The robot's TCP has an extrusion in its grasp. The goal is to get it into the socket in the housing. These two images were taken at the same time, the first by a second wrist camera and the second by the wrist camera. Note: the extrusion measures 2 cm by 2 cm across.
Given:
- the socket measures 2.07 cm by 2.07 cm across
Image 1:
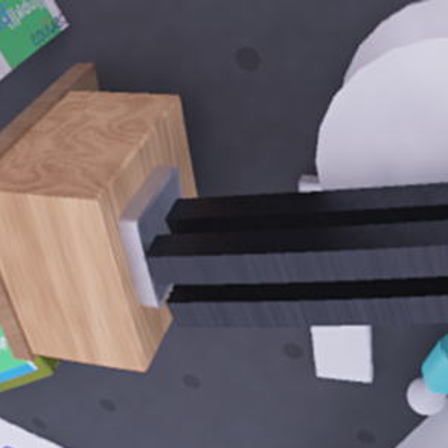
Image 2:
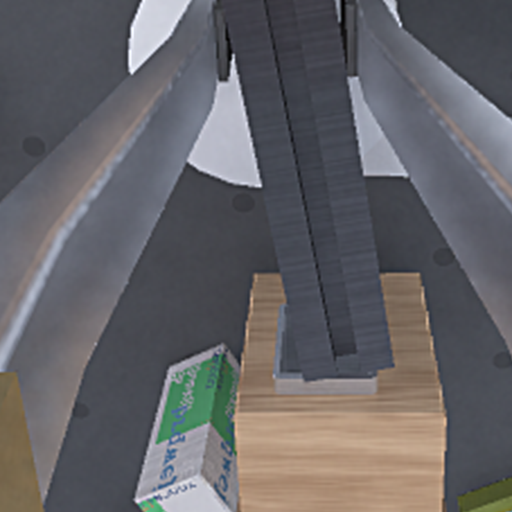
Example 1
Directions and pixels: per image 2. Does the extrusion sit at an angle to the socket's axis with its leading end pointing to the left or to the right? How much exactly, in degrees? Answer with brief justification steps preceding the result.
Leading end at [345, 340]
50 mm back along its center line: [309, 151]
If it were straight, that would be at [343, 148]
The difference has a component of 33.3 px to the left
At about 4.81 px/mm, that's 33.3 / 4.81 = 6.9 mm
Its back end leans asin(6.9 / 50) = 8° that way, so its leading end points to the right
Answer: 8° right
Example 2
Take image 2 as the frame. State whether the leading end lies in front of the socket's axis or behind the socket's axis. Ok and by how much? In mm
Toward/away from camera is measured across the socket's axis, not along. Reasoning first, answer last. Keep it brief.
Image 2: leading end at [345, 340], socket at [325, 338]
Image 1: leading end at [176, 262], socket at [167, 236]
Let g be the gap along the axis, d the offset away from image 2's camera, and s the offset to the right in image 2
s ≈ 4.5 mm
In image 2 it looks -0.5 mm out along the axis: 0.73 g + 0.69 d - 0.01 s = -0.5
In image 1 it looks 5.6 mm across the axis (down is positive): -0.61 d + 0.79 s = 5.6
Solving: g = 2.5 mm, d = -3.4 mm
Answer: 3.4 mm in front
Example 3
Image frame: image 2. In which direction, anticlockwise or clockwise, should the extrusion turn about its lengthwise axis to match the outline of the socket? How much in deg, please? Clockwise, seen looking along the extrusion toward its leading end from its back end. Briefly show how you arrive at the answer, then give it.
Across its leading end, its midline runs from [302, 347] to [388, 333]
Matched to the socket, that would run from [302, 345] to [388, 335]
So it's rolled about 4° anticlockwise
Answer: 4° clockwise
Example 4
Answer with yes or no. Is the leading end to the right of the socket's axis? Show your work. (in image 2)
Leading end at [345, 340], socket at [325, 338]
Gap along the axis ≈ 2.5 mm
Pushed straight in, it lands at [345, 349]
Its miss has a component of 19.4 px to the right
Scale that way ≈ 4.28 px/mm
Offset = 19.4 / 4.28 = 4.5 mm
Answer: Yes
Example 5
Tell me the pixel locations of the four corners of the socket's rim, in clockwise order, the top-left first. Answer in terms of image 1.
[175, 171], [191, 246], [160, 302], [139, 224]
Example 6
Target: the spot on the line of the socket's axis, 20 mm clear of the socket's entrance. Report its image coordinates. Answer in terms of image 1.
[251, 243]
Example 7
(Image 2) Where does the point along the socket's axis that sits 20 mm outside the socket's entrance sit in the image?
[324, 267]
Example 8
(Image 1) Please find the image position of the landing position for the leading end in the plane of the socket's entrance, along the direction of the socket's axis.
[165, 261]
